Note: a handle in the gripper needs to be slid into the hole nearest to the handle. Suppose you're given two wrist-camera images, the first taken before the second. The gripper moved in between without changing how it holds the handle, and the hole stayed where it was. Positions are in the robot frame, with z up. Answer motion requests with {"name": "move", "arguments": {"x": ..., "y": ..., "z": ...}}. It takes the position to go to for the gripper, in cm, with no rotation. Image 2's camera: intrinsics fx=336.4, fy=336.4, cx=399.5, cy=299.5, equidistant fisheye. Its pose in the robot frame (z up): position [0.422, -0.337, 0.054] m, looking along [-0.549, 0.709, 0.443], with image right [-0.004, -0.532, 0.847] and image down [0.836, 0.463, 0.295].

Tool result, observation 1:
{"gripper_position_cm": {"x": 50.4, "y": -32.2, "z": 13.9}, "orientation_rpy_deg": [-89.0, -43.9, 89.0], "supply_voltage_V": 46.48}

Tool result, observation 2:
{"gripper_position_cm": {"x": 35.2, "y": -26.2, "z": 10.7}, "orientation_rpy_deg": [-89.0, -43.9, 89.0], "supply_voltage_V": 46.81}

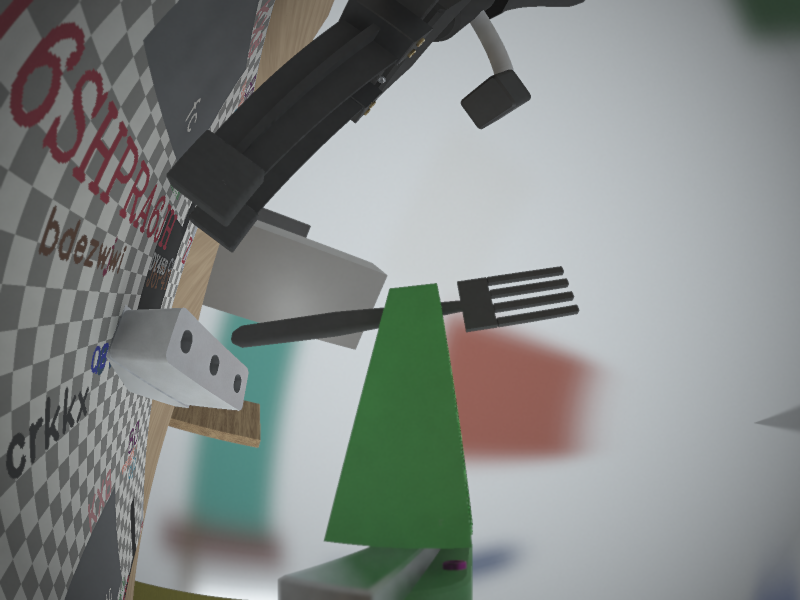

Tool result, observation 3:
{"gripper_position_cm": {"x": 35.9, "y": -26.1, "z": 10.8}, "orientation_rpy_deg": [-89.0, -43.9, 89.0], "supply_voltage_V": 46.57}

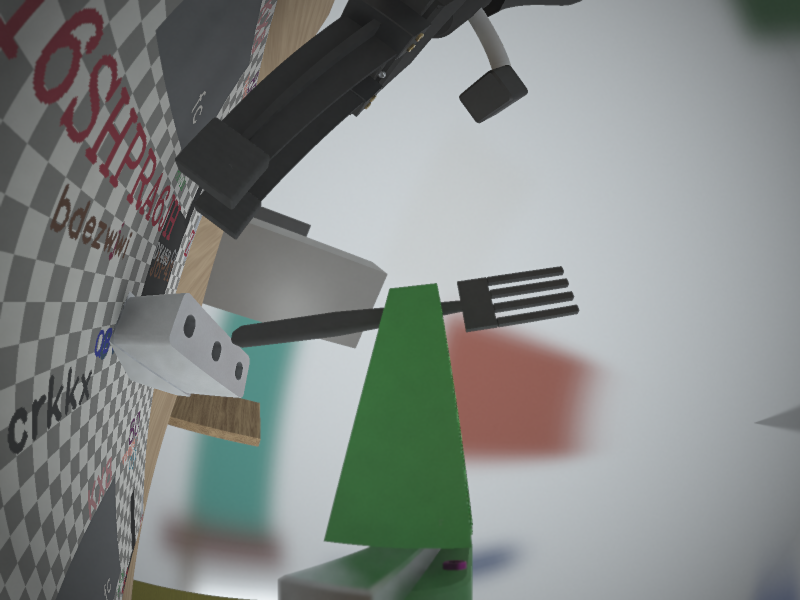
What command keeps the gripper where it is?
{"name": "move", "arguments": {"x": 35.9, "y": -26.1, "z": 10.8}}

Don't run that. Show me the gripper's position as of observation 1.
{"x": 50.4, "y": -32.2, "z": 13.9}
